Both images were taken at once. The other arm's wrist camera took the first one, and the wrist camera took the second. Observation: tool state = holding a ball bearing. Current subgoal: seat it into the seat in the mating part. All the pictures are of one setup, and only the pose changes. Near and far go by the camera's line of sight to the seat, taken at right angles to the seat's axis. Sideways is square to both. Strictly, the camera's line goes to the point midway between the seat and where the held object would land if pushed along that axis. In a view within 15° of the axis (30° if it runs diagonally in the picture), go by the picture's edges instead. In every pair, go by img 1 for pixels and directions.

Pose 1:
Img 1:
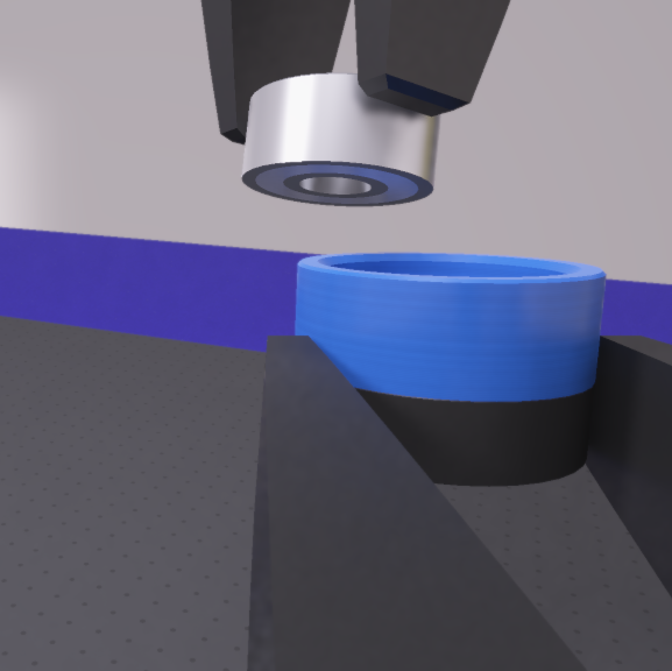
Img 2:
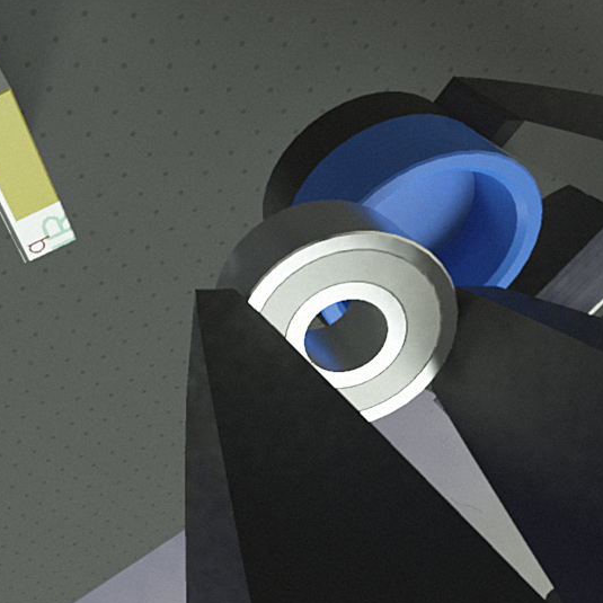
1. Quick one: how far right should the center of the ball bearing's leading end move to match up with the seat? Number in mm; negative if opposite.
15.5
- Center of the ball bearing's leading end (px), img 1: x=334, y=186
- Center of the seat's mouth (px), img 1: x=442, y=263
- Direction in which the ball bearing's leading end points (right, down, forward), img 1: [-0.11, 0.99, -0.03]

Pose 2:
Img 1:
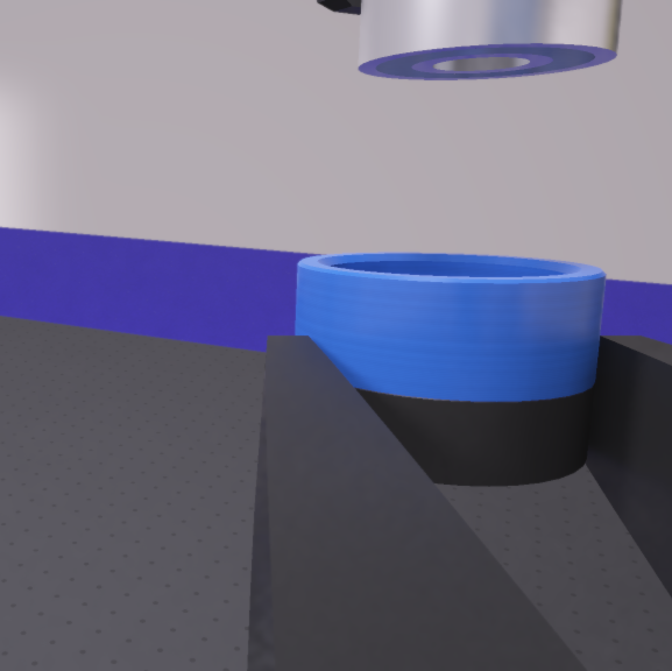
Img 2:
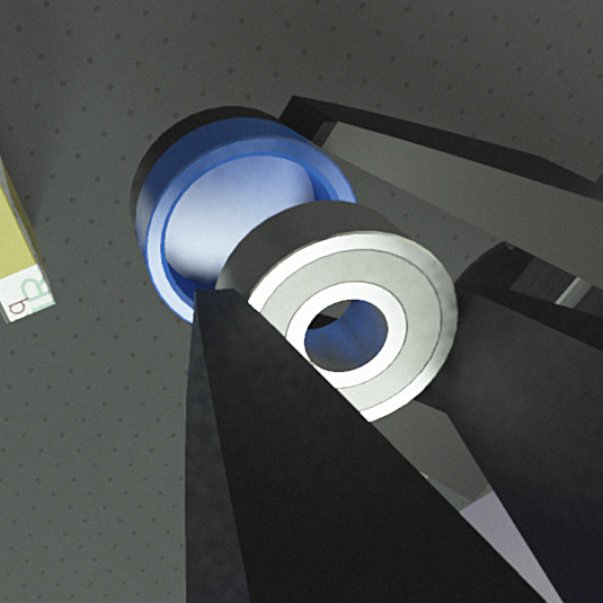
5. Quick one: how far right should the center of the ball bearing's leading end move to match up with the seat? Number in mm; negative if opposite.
-2.8
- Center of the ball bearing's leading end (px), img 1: x=480, y=64
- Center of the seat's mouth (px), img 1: x=442, y=263
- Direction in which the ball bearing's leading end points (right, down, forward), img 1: [0.00, 0.98, 0.18]

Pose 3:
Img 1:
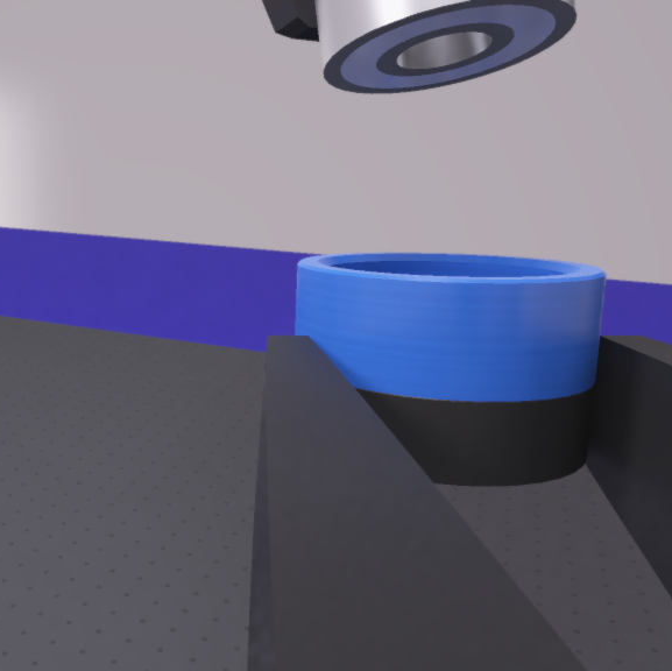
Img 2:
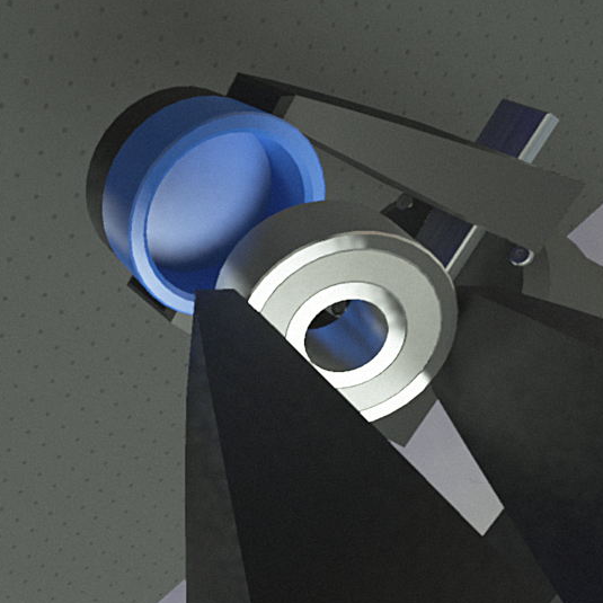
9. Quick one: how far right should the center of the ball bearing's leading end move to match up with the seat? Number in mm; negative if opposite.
1.7
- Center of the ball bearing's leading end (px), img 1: x=443, y=51
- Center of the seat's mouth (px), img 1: x=442, y=263
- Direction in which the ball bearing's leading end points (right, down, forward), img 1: [0.10, 0.99, -0.05]

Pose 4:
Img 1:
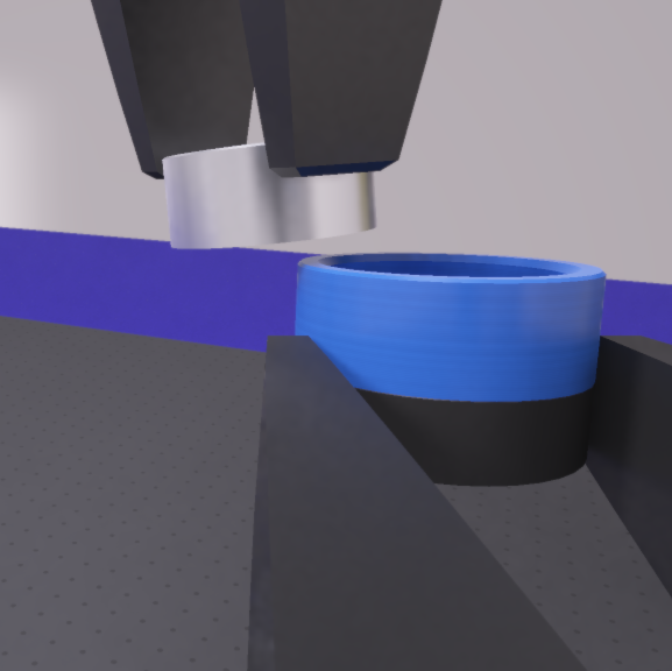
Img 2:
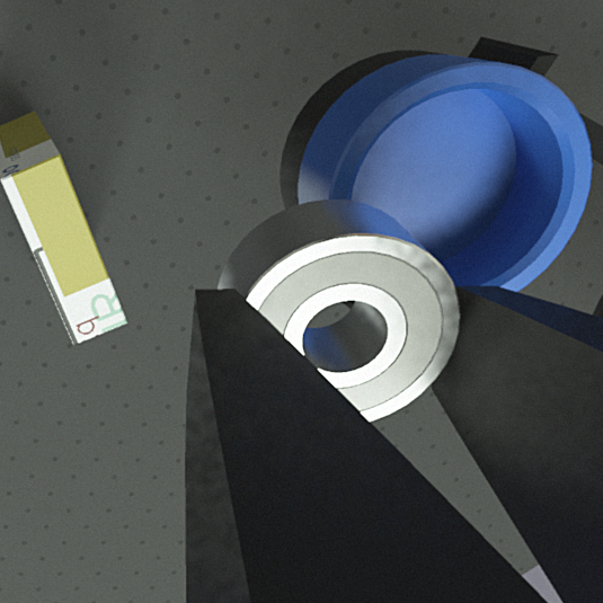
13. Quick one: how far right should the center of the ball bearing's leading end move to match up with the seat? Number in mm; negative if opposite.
23.2
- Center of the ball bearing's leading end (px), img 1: x=271, y=235
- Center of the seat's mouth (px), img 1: x=442, y=263
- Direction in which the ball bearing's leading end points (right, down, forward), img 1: [0.11, 0.98, 0.17]

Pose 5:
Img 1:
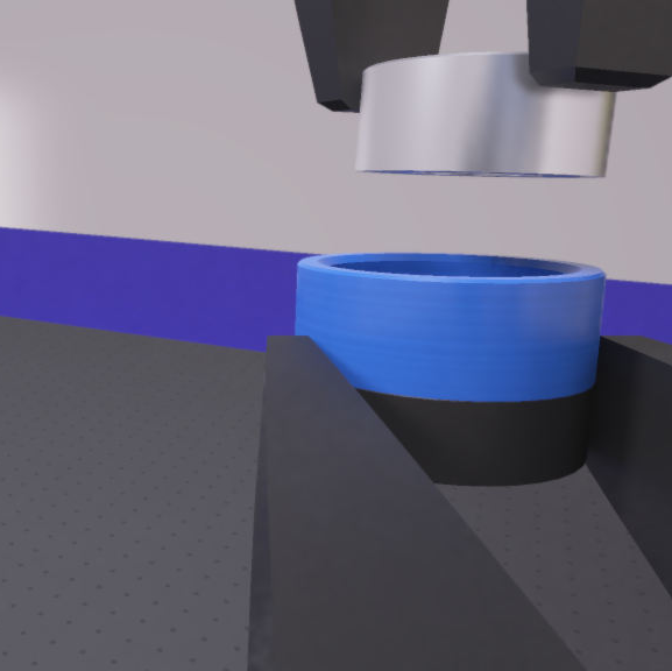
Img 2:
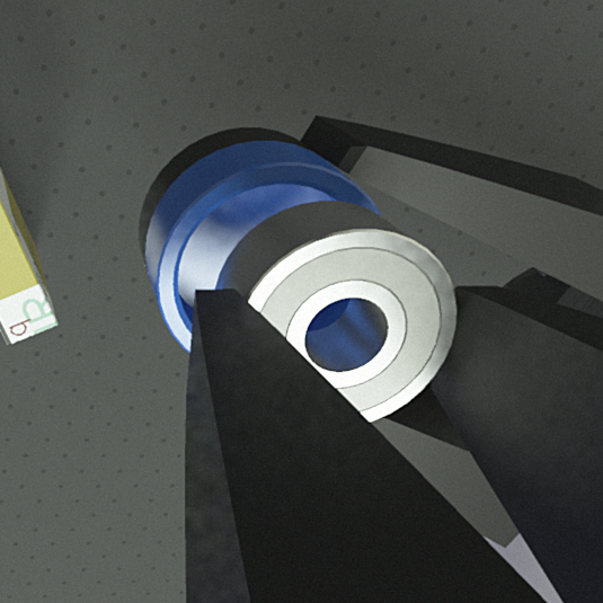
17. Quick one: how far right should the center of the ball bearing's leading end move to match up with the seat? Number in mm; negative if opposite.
-3.0
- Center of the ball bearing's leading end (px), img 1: x=473, y=174
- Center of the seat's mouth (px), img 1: x=442, y=263
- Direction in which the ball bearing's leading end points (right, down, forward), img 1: [-0.03, 0.98, 0.18]
